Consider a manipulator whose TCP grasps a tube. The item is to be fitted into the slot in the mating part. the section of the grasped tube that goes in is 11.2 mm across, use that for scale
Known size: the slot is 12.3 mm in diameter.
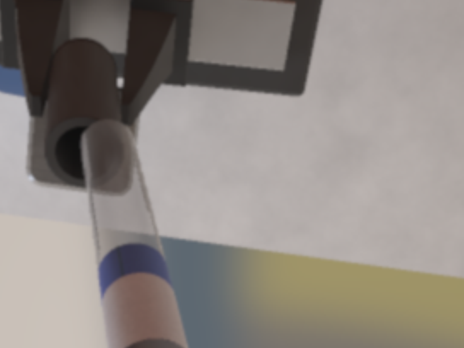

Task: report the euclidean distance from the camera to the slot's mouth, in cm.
16.6 cm
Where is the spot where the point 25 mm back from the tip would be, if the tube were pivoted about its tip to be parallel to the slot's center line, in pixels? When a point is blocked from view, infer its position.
(111, 204)
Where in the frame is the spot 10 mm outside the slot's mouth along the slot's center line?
(84, 176)
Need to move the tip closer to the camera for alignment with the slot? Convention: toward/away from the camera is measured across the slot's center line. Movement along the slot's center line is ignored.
No
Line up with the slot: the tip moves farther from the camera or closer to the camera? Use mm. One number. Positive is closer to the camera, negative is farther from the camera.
-3
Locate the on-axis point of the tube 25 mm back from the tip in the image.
(119, 203)
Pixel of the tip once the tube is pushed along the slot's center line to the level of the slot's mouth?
(107, 141)
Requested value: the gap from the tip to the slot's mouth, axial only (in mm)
1
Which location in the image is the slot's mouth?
(84, 153)
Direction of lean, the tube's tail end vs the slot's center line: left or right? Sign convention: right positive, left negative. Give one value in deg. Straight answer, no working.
3.4
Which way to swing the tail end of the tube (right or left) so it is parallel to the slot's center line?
Left
